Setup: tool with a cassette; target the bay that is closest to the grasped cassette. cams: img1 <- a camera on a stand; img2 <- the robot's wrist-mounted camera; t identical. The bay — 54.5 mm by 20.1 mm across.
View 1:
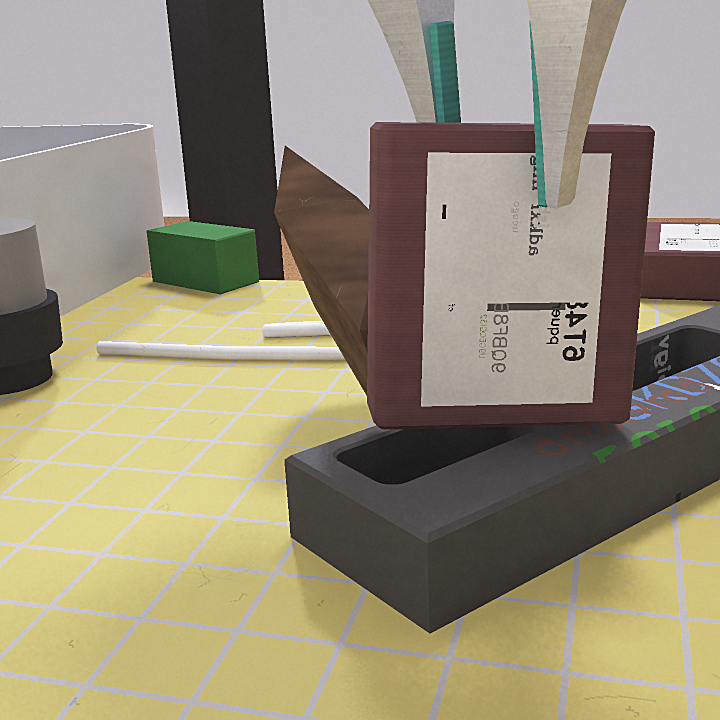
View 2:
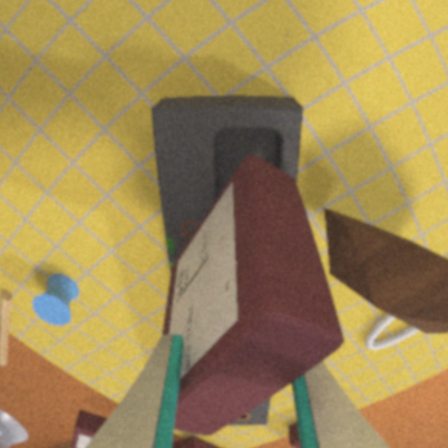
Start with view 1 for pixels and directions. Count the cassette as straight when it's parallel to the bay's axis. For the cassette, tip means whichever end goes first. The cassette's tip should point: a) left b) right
b
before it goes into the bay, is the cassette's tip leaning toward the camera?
yes
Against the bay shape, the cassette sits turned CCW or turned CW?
CW
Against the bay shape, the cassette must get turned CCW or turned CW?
CCW
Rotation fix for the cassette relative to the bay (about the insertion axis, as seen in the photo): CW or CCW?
CCW
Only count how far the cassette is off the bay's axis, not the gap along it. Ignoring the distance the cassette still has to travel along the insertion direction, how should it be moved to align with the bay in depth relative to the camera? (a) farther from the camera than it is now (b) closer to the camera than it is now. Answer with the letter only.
a
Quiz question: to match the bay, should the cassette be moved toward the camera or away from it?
Away from it
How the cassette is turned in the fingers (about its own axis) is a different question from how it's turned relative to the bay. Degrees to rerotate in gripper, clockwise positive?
-32°
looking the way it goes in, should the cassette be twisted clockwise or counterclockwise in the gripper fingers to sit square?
counterclockwise
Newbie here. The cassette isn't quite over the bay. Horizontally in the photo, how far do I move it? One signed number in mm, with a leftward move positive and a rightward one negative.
+7.2 mm
